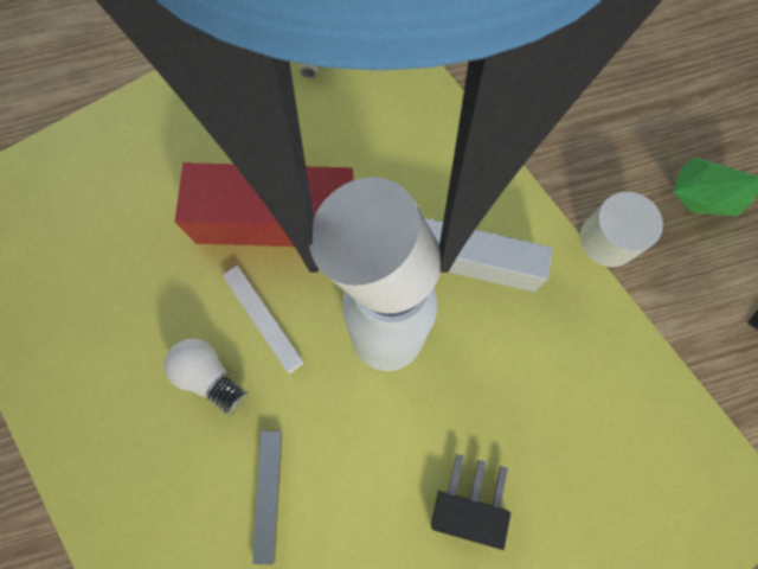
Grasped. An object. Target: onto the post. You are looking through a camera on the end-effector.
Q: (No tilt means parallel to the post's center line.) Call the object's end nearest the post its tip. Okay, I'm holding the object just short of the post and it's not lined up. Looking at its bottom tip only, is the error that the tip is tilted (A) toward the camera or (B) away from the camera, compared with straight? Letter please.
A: A

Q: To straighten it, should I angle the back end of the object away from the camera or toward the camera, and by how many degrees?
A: Toward the camera, 3 degrees

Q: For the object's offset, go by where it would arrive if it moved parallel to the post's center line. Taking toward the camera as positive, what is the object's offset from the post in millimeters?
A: -0.9 mm

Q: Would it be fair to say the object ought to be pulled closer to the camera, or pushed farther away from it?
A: pulled

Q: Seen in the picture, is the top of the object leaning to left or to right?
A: left

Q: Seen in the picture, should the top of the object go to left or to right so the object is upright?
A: right

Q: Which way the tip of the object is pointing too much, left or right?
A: It points too much to the right.
